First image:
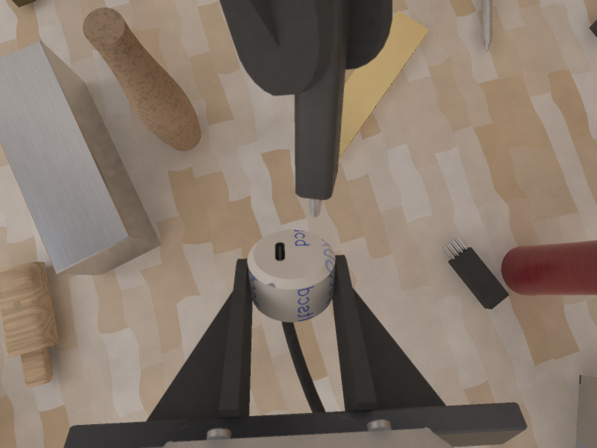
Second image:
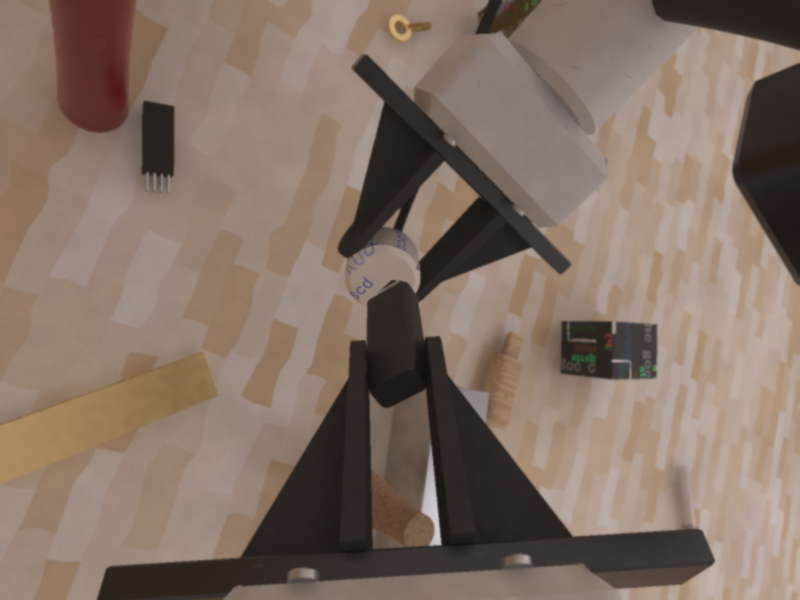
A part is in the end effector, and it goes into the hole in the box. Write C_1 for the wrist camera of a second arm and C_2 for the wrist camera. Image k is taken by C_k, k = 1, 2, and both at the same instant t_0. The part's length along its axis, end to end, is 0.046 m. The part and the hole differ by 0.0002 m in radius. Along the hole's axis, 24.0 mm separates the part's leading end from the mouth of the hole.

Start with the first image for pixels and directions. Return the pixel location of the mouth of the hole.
(280, 251)
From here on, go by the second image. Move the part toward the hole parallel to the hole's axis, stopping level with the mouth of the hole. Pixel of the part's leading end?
(391, 249)
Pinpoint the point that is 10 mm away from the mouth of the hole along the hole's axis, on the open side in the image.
(387, 304)
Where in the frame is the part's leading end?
(391, 287)
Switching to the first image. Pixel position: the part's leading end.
(316, 207)
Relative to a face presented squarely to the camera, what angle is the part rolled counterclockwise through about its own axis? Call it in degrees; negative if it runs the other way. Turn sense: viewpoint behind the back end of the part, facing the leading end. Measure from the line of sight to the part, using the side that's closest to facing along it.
-8
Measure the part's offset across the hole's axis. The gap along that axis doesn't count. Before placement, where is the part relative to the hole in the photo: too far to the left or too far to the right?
It's too far to the right.
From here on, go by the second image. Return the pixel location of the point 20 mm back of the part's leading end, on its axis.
(394, 325)
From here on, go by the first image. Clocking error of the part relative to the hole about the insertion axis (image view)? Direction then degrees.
CW 14 deg
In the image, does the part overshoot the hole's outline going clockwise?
Yes.
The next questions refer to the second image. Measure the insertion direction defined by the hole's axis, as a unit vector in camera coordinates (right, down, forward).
[-0.01, -0.55, 0.83]
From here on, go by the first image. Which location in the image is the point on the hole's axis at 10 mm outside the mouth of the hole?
(278, 224)
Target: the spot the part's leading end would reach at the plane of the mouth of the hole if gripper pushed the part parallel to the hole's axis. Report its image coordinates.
(314, 278)
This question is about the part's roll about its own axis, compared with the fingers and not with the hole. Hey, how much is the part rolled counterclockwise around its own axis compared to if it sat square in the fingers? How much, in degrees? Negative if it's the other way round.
30
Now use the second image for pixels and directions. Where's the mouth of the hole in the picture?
(387, 288)
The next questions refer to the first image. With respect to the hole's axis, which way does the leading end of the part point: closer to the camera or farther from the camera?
farther
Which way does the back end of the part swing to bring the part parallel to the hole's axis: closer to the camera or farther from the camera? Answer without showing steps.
farther
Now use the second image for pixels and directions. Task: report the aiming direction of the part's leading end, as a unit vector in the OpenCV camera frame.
[-0.05, -0.52, 0.86]
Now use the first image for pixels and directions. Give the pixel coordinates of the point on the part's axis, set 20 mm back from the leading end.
(319, 130)
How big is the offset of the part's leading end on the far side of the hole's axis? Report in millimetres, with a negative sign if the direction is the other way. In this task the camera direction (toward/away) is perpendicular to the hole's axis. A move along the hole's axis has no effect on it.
-11.8
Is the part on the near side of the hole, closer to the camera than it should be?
Yes
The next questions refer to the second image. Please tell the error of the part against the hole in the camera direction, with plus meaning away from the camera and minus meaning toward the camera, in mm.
-15.4 mm
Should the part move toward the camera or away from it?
away
